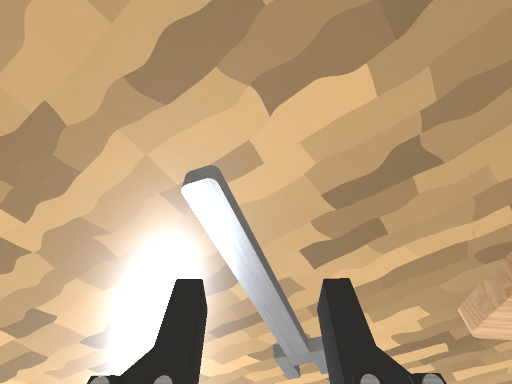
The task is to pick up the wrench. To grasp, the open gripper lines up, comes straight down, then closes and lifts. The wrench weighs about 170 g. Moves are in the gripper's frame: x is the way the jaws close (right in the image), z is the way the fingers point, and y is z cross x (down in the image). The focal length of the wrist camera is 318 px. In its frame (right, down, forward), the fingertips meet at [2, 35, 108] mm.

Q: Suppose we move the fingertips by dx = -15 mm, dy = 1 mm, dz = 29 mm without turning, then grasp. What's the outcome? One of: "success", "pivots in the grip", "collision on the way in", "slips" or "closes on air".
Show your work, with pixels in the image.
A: Open fingertips: [176, 237] and [270, 236]
Their height above the table: 5 mm
Way in: clear.
The fingers overlap it by 3 mm from their tips.
Width at the pads: 21 mm
Once gripped, the pads press on it head-on.
Weight: about 170 g
Center of mass: [275, 309], 58 mm horizontally from the middle of where it's gripped
The pads can hold that.
Answer: success
